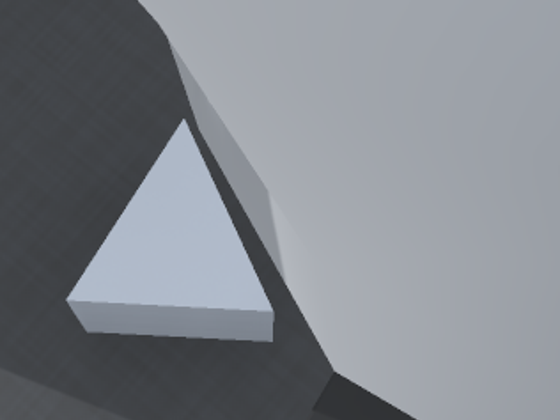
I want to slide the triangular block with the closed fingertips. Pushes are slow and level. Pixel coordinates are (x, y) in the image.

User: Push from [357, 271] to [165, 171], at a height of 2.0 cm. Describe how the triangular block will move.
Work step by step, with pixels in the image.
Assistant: In the image, it goes mostly left.
The center of mass is at [179, 261]. Projected to the push's height, it's at [177, 254].
The push's line passes above the center of mass.
Pushing left, above the center of mass, turns it counterclockwise.
Answer: It slides, and turns counterclockwise by about 30° (seen from above).
